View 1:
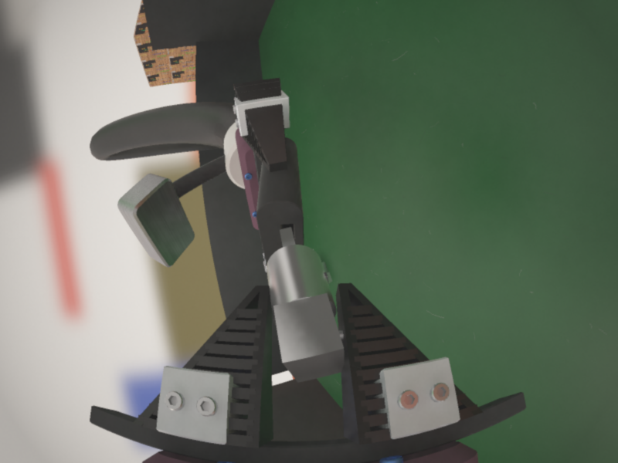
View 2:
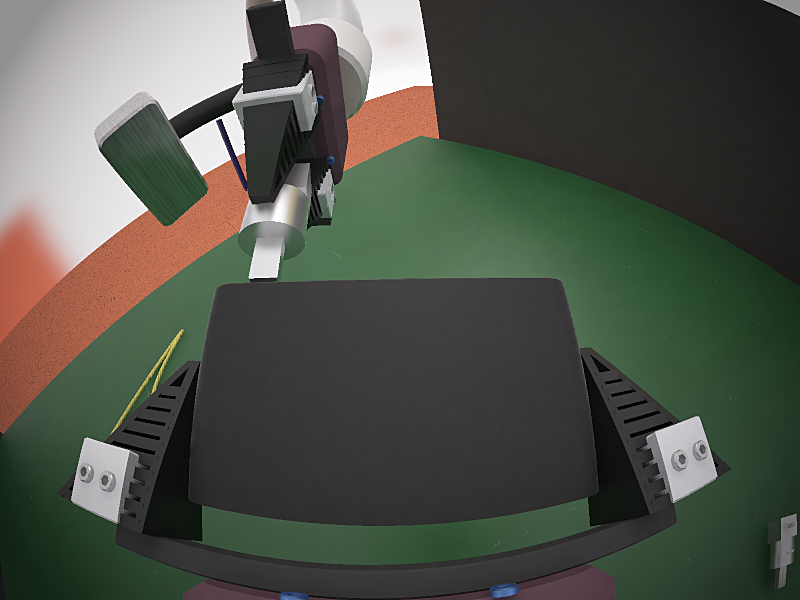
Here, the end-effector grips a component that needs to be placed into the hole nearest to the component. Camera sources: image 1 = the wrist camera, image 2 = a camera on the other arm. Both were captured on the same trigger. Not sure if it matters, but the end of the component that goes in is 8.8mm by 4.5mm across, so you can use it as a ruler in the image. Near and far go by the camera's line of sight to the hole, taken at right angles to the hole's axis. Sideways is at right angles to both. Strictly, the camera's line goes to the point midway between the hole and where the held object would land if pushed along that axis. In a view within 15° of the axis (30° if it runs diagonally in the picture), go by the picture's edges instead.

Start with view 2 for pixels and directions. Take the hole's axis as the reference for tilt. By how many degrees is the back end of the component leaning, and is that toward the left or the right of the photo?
2°, toward the left.
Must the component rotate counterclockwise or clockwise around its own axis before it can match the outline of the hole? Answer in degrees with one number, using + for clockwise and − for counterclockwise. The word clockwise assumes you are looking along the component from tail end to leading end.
7
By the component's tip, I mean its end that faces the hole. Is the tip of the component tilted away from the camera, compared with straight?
No
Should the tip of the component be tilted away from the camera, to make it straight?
Yes
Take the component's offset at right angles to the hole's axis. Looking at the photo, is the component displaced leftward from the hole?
Yes
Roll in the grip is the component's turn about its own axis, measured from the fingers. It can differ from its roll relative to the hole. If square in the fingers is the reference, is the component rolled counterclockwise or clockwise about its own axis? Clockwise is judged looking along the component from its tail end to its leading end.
counterclockwise
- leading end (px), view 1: (287, 236)
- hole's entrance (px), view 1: (288, 232)
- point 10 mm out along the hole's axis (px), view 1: (288, 250)
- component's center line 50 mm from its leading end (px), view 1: (315, 360)
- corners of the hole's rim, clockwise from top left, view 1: (281, 225), (293, 224), (294, 239), (283, 239)
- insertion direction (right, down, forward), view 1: [-0.07, -0.72, 0.69]
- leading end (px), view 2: (264, 282)
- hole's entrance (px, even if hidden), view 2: (277, 302)
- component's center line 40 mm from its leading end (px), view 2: (280, 197)
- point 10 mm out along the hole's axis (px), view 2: (282, 272)
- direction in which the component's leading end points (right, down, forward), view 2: [0.11, 0.82, -0.57]
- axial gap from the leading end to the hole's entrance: 6.7 mm
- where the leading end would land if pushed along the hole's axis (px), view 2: (260, 303)
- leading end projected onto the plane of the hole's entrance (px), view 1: (287, 223)
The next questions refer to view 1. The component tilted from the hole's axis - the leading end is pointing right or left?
left
